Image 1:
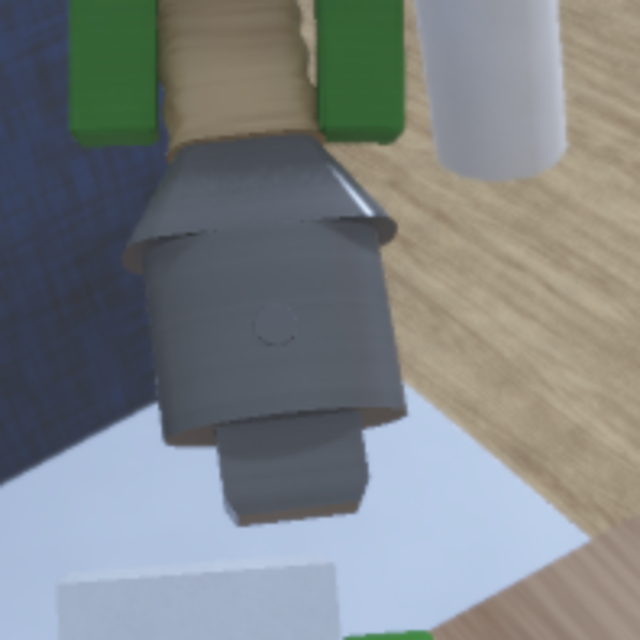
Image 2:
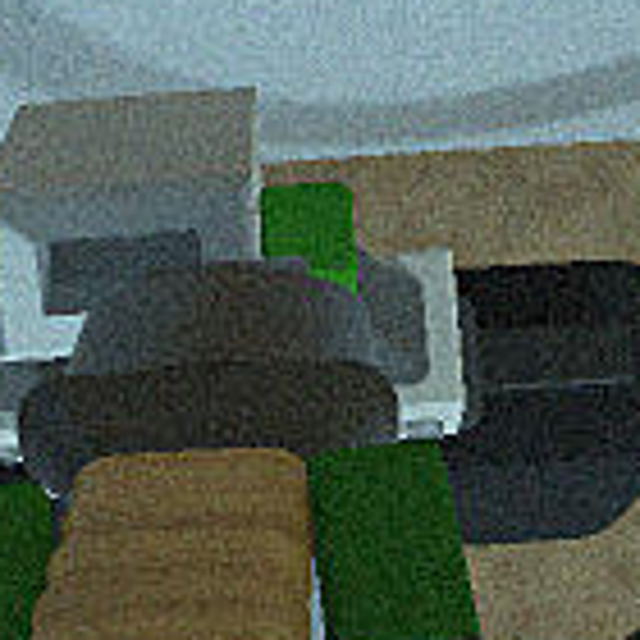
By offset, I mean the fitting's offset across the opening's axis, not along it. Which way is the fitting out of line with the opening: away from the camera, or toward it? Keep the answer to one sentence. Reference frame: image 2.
It is out of line toward the camera.
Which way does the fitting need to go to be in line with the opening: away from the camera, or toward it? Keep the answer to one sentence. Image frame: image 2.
It needs to go away from the camera.
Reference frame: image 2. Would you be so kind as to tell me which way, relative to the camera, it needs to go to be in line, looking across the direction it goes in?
Away from the camera
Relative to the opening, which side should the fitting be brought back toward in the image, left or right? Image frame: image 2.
Left
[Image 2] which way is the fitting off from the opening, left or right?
right
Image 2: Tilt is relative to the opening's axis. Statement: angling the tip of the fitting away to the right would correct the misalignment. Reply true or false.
false
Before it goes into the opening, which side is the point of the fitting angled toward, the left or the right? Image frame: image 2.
It's angled toward the right.
